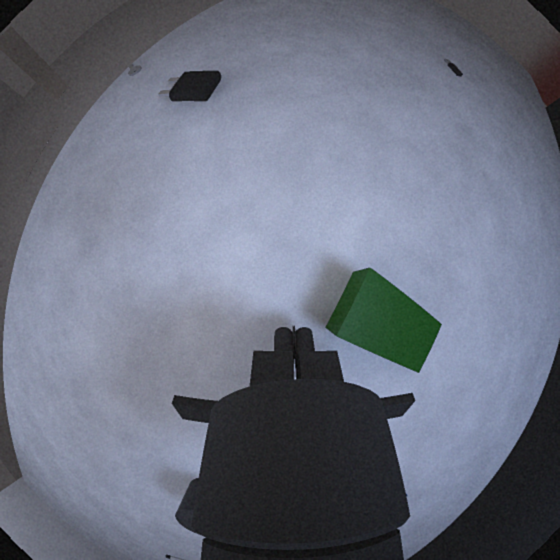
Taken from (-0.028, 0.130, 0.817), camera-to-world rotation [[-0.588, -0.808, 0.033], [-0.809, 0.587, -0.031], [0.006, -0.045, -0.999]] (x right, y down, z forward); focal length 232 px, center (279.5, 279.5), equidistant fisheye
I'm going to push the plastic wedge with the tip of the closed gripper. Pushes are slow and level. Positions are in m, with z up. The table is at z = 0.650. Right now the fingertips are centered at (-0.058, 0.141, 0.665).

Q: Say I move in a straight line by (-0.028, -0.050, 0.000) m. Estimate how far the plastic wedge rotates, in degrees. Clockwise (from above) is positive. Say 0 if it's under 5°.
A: 0

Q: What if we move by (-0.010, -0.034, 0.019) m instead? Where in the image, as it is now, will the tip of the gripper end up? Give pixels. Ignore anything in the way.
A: (350, 321)

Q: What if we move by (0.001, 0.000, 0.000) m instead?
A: (292, 335)

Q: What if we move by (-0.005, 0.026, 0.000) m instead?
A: (266, 364)
